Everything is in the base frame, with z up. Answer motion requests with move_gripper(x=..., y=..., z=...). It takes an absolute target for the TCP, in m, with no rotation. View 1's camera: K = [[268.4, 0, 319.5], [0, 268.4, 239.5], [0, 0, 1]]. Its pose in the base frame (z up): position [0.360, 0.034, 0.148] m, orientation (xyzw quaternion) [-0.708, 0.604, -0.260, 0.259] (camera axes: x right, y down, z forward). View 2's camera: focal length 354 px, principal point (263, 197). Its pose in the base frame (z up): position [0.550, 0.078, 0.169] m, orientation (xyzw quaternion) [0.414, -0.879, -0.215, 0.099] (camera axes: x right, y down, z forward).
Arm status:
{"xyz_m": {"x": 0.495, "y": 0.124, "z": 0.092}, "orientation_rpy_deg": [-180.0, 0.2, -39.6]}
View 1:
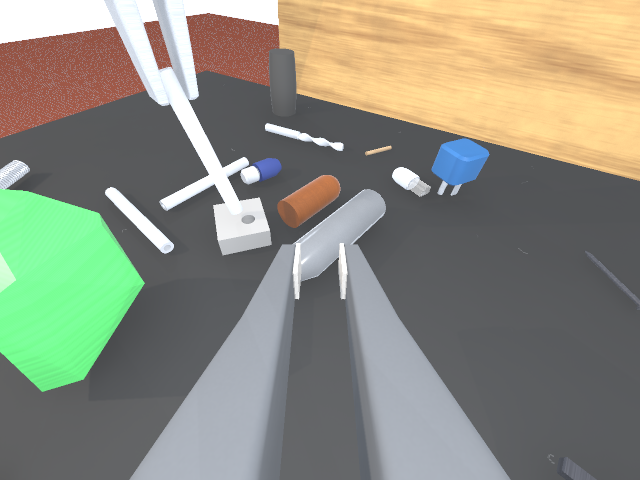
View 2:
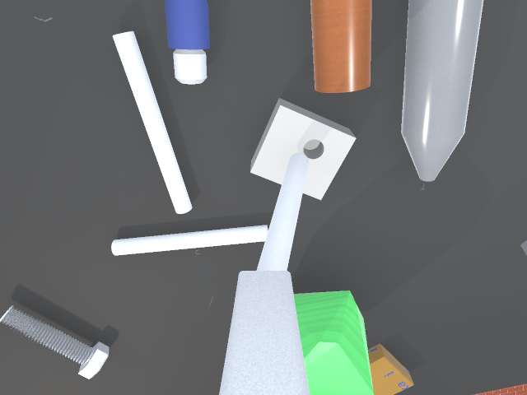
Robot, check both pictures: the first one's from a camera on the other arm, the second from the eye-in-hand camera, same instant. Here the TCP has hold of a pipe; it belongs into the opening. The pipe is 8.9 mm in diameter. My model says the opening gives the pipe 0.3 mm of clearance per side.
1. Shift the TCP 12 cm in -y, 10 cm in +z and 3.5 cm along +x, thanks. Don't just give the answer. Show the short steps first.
Now at {"x": 0.495, "y": 0.124, "z": 0.092}
Move by {"x": 0.035, "y": -0.120, "z": 0.100}
x: 0.495 + 0.035 = 0.530
y: 0.124 - 0.120 = 0.004
z: 0.092 + 0.100 = 0.192
Answer: move_gripper(x=0.530, y=0.004, z=0.192)
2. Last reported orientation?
[-180.0, 0.2, -39.6]
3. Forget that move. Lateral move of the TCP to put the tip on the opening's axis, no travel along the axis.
move_gripper(x=0.493, y=0.116, z=0.092)
